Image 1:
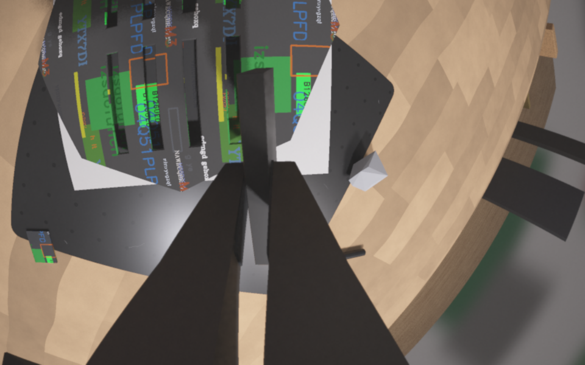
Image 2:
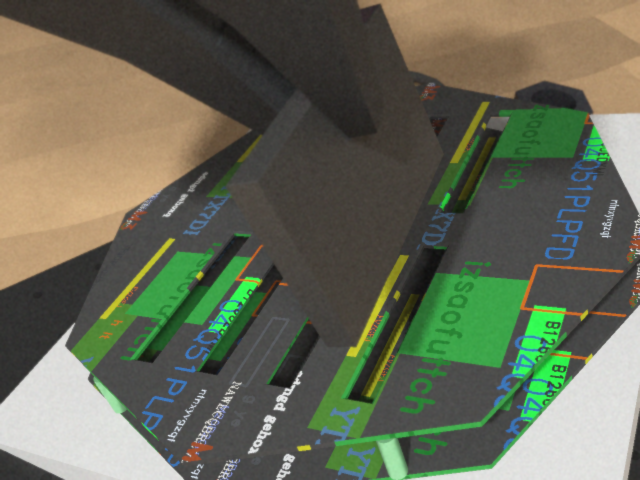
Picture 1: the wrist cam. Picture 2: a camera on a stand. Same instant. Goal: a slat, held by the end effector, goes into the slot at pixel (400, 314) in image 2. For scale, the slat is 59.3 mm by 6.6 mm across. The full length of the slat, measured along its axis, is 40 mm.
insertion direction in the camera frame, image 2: [0.28, 0.78, 0.56]
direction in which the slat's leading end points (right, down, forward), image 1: [-0.01, -0.45, 0.89]
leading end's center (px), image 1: (267, 141)

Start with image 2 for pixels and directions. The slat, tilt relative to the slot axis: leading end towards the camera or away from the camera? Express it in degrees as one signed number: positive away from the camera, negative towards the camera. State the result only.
-1

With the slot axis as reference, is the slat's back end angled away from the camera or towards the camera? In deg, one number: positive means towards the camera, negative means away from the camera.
-1
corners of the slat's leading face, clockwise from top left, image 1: (255, 68), (273, 67), (278, 203), (264, 204)
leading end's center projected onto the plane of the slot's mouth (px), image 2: (430, 375)

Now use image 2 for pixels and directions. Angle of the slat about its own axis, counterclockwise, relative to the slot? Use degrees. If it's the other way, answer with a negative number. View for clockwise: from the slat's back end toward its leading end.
1

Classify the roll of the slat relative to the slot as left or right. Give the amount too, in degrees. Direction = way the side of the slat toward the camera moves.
1° right
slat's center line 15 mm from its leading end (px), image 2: (364, 186)

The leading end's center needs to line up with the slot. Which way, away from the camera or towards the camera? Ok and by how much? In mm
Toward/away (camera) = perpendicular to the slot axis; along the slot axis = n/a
25 mm away

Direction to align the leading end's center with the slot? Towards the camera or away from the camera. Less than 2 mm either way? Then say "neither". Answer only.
away
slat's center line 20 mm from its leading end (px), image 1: (263, 158)
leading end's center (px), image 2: (391, 240)
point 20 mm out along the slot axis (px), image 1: (231, 92)
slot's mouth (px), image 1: (233, 90)
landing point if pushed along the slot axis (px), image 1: (262, 123)

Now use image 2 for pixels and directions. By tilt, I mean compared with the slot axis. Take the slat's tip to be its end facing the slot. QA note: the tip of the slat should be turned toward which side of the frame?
Left

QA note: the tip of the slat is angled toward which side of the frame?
Right
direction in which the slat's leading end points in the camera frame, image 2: [0.42, 0.74, 0.52]

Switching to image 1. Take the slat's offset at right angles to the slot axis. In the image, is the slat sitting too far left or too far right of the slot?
Right

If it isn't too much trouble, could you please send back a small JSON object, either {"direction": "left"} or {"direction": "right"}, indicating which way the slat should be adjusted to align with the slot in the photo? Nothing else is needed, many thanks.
{"direction": "left"}
